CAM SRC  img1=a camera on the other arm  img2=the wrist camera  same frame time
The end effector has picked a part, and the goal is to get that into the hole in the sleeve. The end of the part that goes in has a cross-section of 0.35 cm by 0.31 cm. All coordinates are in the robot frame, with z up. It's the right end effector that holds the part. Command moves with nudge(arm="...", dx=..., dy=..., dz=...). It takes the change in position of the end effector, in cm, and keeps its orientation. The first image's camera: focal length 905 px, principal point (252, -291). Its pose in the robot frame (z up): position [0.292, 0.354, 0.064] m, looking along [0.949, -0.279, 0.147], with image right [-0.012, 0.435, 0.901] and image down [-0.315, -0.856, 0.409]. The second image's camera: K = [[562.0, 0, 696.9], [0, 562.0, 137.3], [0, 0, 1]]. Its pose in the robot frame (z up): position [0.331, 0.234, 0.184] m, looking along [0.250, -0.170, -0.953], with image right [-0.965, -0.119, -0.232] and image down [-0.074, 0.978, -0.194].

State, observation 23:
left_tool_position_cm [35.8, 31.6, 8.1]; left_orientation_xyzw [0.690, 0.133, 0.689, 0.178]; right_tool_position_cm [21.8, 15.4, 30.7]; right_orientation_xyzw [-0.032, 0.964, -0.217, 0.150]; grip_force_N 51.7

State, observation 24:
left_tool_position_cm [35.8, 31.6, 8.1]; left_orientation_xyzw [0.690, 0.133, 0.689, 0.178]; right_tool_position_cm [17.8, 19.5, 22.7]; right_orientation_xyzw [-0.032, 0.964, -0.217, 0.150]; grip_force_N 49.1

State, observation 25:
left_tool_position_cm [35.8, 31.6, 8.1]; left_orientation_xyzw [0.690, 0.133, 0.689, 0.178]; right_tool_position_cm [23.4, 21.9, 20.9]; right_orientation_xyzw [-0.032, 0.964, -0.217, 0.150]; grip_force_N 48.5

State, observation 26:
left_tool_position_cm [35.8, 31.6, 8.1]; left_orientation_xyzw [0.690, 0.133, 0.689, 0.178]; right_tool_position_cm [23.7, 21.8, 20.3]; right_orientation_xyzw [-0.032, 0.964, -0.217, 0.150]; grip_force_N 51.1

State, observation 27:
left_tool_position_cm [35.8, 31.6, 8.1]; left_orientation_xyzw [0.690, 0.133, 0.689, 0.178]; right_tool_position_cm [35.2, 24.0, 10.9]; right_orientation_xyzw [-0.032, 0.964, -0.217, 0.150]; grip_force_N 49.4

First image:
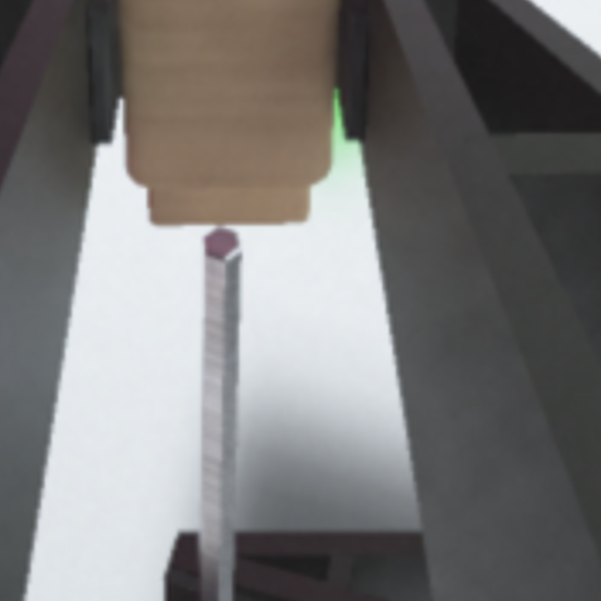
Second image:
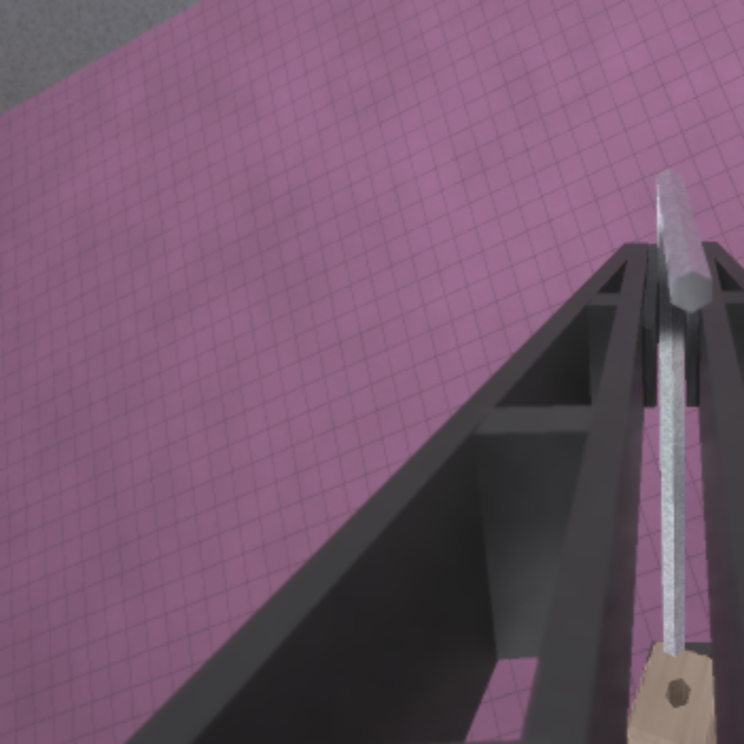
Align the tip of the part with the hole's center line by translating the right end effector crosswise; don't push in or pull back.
nudge(arm="right", dx=-0.1, dy=0.0, dz=0.1)
